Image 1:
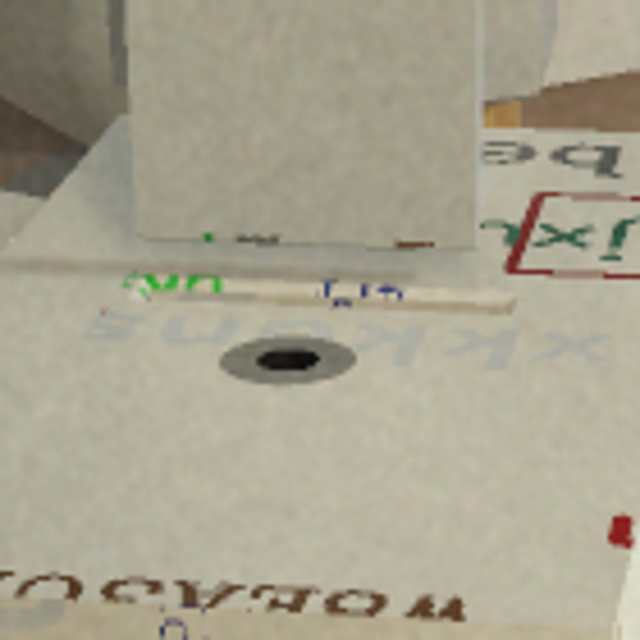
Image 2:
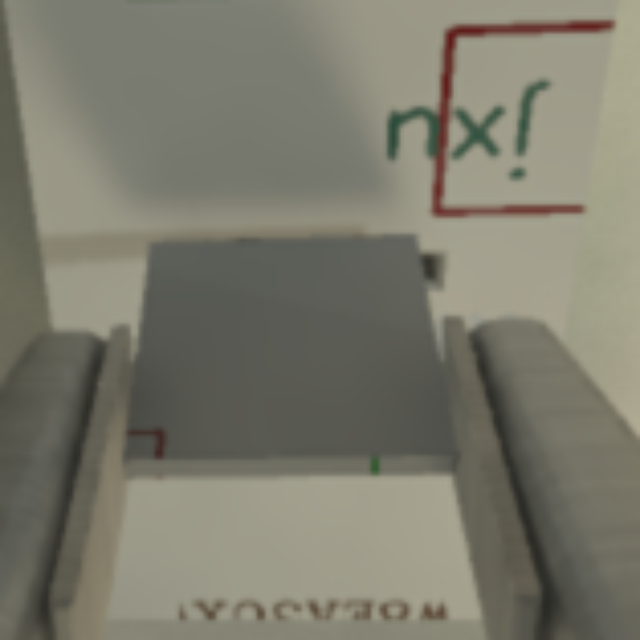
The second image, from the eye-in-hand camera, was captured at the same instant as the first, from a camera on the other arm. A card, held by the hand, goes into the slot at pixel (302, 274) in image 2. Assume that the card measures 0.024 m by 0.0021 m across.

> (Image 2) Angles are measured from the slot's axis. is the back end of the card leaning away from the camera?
no

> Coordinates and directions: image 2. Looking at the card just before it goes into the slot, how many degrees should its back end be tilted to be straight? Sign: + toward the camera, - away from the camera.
-6°

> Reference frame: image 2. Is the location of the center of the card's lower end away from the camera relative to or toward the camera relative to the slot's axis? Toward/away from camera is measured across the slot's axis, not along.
Toward

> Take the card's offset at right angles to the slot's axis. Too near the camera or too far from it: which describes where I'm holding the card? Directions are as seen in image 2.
Too near the camera.

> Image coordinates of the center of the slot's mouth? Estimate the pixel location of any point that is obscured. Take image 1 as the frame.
(323, 295)

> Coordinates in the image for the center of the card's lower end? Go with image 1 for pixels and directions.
(308, 242)

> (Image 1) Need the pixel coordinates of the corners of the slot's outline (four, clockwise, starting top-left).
(149, 279), (509, 295), (502, 311), (138, 295)

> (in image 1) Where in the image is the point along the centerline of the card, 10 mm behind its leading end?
(305, 93)

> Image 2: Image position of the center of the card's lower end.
(282, 246)

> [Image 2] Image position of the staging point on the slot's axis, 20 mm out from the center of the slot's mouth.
(308, 419)

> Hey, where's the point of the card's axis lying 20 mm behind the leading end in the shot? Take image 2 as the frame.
(286, 372)

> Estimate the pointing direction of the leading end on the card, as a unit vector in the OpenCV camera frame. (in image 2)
[0.06, -0.58, 0.81]

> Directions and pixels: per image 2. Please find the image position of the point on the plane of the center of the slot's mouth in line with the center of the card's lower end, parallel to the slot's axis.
(282, 233)

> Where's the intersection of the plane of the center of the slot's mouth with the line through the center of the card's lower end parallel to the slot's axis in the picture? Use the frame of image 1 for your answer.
(309, 272)
